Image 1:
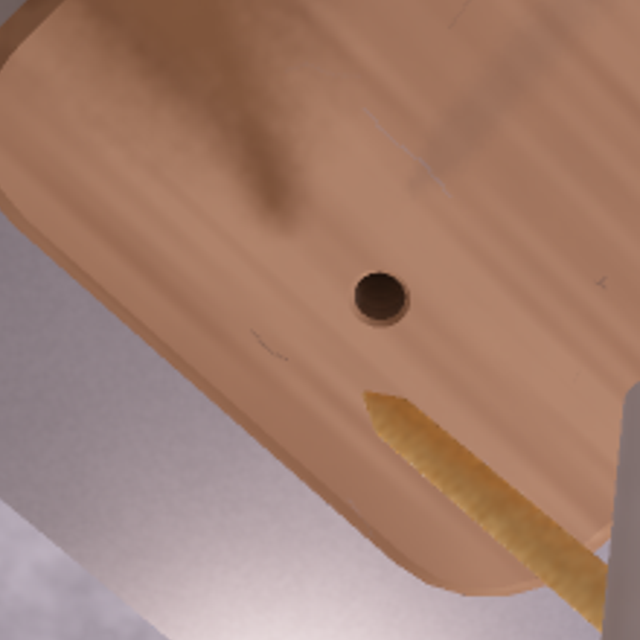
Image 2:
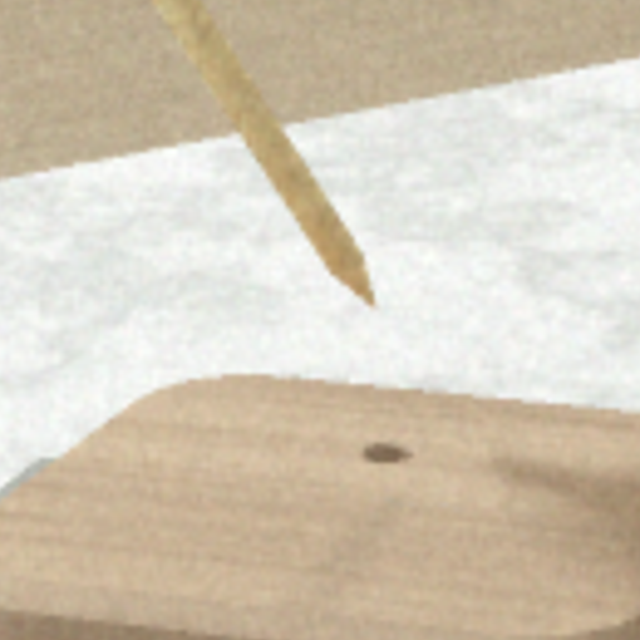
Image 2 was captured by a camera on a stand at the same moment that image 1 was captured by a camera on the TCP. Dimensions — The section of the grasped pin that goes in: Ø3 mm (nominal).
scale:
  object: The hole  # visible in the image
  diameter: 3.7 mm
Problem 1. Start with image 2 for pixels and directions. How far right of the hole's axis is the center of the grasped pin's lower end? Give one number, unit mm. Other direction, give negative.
-0.8

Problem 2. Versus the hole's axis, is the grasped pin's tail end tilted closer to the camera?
yes

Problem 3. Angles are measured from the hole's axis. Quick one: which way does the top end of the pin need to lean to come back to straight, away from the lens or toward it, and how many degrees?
Away from the lens, 11°

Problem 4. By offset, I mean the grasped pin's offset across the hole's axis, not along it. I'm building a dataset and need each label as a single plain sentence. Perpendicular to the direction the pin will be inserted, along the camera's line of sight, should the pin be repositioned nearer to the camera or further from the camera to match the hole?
It should be repositioned nearer to the camera.

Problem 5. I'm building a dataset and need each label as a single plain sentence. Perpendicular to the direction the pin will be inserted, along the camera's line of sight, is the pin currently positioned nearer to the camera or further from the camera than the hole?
It is positioned further from the camera.
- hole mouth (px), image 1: (379, 298)
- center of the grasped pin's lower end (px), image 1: (365, 394)
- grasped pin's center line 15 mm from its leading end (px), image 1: (467, 481)
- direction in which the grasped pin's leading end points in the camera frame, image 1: [-0.52, -0.33, 0.79]
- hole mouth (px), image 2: (389, 452)
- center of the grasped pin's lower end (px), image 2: (374, 306)
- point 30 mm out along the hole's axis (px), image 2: (377, 88)
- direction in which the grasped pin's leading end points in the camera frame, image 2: [0.42, 0.80, 0.43]
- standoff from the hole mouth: 11.4 mm
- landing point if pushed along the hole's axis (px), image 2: (378, 441)
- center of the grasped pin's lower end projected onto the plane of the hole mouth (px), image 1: (378, 331)
